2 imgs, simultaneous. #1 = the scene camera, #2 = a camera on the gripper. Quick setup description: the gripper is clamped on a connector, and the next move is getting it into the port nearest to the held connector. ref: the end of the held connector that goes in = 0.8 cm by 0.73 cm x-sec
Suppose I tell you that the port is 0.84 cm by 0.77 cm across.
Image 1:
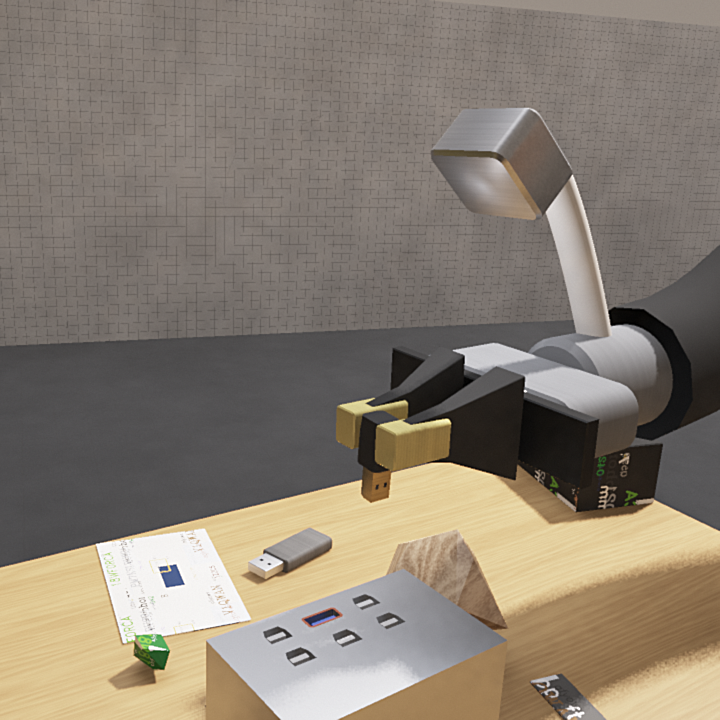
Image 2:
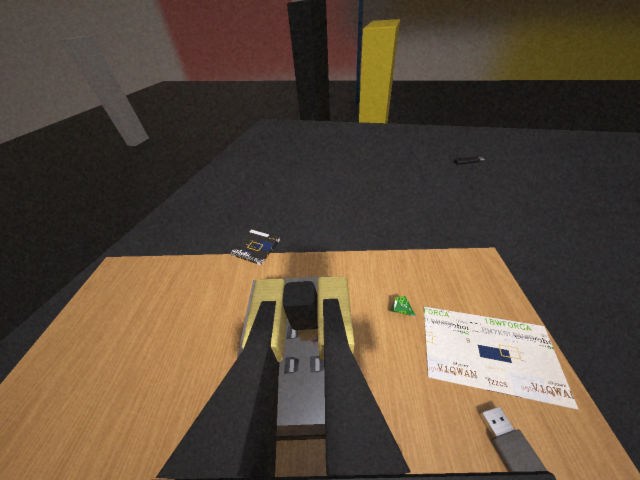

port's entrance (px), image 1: (364, 601)
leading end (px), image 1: (373, 496)
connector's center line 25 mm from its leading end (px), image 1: (379, 430)
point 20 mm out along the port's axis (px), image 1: (368, 551)
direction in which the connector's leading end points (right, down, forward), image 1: [-0.08, 0.94, 0.32]
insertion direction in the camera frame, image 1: [-0.05, 0.95, 0.29]
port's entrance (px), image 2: (317, 363)
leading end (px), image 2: (309, 331)
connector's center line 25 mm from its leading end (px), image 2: (300, 300)
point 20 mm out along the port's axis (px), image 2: (314, 349)
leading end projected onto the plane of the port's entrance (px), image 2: (317, 365)
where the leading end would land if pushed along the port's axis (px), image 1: (366, 600)
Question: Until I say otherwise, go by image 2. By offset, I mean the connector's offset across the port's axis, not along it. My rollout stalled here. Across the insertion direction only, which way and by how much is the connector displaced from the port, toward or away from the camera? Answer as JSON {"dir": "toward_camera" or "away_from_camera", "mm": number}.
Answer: {"dir": "toward_camera", "mm": 0.8}
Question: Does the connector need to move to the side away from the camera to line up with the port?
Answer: Yes
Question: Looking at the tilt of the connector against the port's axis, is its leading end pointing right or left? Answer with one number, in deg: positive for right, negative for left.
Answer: +2
